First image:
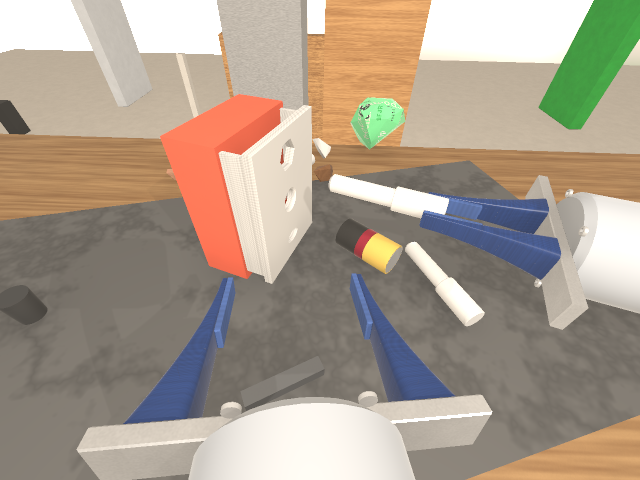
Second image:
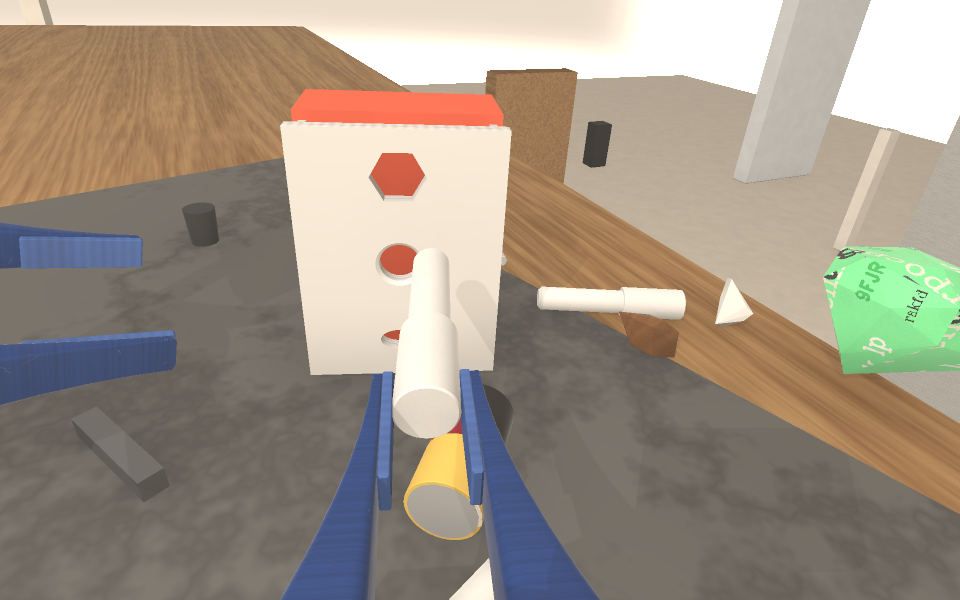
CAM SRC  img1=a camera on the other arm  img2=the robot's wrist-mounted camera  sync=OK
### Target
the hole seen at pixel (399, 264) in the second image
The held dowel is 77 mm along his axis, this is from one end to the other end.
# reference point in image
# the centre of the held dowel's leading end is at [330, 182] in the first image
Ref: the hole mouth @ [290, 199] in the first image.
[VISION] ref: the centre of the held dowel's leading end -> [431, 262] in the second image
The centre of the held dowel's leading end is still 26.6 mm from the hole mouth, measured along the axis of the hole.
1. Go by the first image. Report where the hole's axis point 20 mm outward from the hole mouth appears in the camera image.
[315, 206]
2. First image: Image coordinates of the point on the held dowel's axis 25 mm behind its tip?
[365, 191]
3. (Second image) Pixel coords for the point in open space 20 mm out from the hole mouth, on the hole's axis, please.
[399, 290]
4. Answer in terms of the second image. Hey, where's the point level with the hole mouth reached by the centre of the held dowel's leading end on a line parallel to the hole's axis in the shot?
[428, 230]
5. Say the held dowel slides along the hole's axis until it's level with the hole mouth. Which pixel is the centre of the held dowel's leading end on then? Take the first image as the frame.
[296, 174]
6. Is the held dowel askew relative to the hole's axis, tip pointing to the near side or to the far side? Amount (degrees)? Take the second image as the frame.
0°
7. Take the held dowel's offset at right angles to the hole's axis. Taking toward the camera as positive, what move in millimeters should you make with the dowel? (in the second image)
-14.6 mm
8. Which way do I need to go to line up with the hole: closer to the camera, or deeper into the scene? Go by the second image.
Deeper into the scene.
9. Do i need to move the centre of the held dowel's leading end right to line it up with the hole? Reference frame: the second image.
No
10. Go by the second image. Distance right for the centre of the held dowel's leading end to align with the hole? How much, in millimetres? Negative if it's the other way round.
-11.5
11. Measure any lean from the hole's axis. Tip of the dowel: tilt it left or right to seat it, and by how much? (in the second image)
Left by 3°
